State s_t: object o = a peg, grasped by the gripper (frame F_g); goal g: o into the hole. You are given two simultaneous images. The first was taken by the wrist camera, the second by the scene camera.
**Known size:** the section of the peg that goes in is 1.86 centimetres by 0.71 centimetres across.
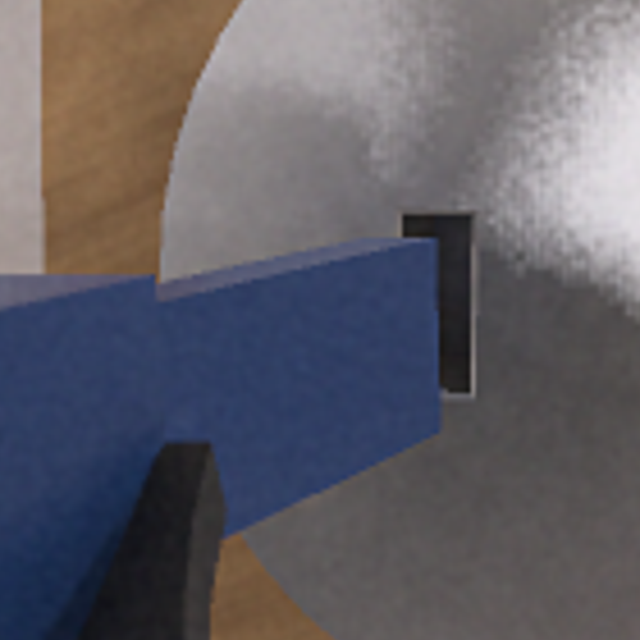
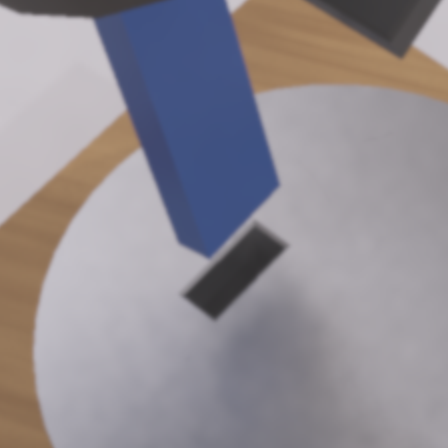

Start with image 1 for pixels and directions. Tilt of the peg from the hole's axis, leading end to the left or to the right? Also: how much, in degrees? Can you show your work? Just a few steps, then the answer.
Leading end at [407, 333]
50 mm back along its center line: [111, 437]
If it were straight, that would be at [282, 457]
The difference has a component of 177.0 px to the left
At about 13.74 px/mm, that's 177.0 / 13.74 = 12.9 mm
Its rear end leans asin(12.9 / 50) = 15° that way, so its leading end points to the right
Answer: 15° right
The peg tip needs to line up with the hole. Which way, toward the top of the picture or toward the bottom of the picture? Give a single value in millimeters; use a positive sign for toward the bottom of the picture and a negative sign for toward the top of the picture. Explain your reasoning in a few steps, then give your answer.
Leading end at [407, 333], hole at [435, 304]
Gap along the axis ≈ 17.3 mm
Pushed straight in, it lands at [436, 306]
Its miss has a component of 1.1 px toward the bottom of the picture
Scale that way ≈ 9.4 px/mm
Offset = 1.1 / 9.4 = 0.1 mm
Answer: -0.1
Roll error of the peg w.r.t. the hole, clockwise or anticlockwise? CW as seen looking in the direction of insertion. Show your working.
Across its leading end, its midline runs from [405, 244] to [411, 421]
Matched to the hole, that would run from [408, 244] to [407, 420]
So it's rolled about 2° anticlockwise
Answer: anticlockwise
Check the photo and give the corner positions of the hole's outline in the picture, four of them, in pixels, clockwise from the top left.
[401, 214], [471, 216], [469, 393], [401, 391]
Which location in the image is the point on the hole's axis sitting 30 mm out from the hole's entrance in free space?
[383, 356]
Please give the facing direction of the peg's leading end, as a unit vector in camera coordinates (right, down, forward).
[0.25, -0.21, 0.95]
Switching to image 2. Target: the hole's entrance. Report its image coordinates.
[234, 269]
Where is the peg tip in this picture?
[230, 217]
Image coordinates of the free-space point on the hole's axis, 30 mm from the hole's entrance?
[228, 174]
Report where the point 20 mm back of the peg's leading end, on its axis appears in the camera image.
[202, 132]
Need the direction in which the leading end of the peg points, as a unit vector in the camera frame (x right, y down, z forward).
[0.19, 0.59, 0.78]
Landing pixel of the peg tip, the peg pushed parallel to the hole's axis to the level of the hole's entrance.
[234, 270]
